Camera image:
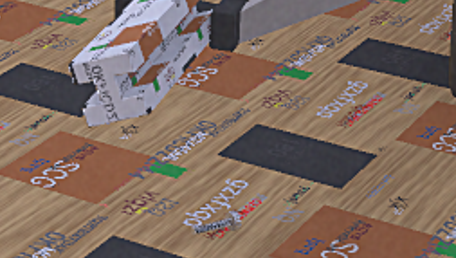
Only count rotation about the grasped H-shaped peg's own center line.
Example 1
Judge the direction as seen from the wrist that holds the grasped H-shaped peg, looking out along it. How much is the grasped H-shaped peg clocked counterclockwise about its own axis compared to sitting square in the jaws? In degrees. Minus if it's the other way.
-21
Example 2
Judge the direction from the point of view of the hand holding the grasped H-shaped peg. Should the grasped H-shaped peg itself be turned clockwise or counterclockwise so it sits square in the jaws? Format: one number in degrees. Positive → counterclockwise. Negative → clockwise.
21
